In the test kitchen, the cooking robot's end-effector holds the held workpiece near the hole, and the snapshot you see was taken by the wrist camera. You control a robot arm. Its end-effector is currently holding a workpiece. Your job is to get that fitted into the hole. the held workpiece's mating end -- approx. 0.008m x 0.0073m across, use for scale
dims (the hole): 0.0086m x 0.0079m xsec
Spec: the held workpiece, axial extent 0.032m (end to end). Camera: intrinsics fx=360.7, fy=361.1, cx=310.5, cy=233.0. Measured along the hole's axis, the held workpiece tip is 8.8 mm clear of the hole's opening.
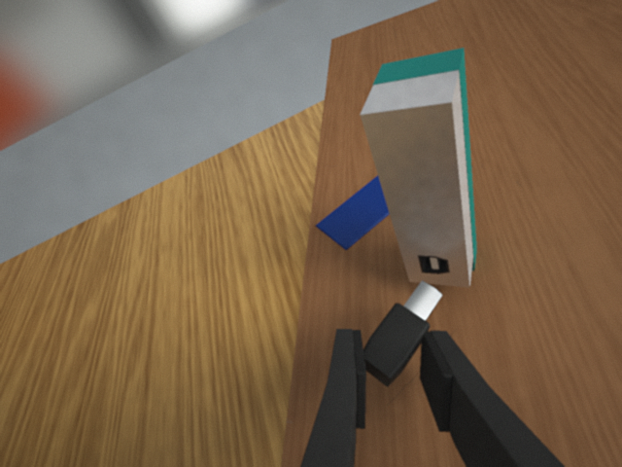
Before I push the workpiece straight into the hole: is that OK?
Not yet. Swing the workpiece's back end 20.6° right, pivoting on its tip. Turn it 17.7° counterclockwise, as seen from its back end. Move the workpiece 2.6 mm toward the camera. Then guide it straight in.

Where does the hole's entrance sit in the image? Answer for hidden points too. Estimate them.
[434, 265]

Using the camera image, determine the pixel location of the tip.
[430, 292]

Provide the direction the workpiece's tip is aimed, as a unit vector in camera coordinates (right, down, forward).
[0.64, -0.65, 0.40]

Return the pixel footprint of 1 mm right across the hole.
3.2

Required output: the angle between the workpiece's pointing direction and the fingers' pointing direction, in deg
54.9°

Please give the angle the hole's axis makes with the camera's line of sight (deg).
55.2°

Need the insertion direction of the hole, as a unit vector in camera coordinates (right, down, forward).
[0.34, -0.76, 0.56]

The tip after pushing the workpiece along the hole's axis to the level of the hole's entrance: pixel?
[434, 269]
